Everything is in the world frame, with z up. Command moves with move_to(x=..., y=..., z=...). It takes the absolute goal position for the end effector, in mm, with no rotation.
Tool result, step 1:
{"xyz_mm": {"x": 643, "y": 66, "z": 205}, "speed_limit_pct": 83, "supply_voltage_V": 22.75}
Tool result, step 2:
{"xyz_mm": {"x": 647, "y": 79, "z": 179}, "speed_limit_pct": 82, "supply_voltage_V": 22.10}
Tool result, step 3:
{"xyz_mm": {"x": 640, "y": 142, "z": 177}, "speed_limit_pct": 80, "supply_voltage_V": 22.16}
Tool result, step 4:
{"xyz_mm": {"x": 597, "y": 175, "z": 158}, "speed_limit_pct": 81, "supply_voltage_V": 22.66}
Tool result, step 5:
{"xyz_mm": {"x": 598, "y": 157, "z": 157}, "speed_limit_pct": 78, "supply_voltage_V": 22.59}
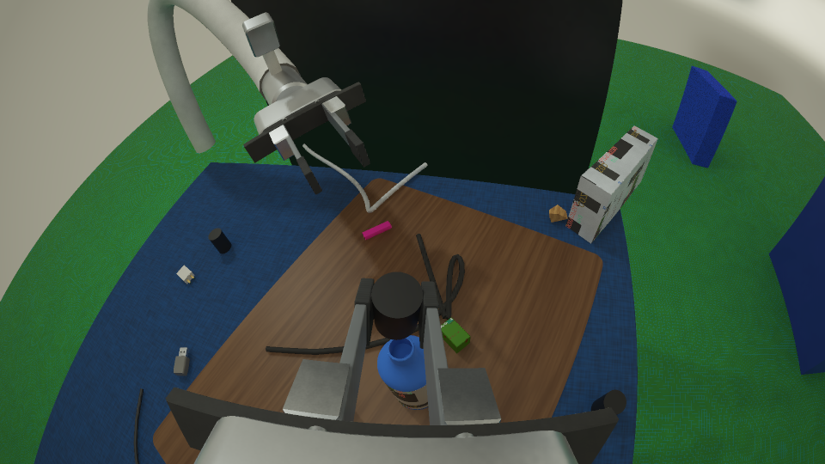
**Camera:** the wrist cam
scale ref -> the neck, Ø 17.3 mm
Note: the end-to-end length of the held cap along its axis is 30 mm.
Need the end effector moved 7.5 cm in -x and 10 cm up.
move_to(x=523, y=157, z=257)
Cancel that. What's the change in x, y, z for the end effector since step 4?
{"x": 1, "y": -18, "z": -1}
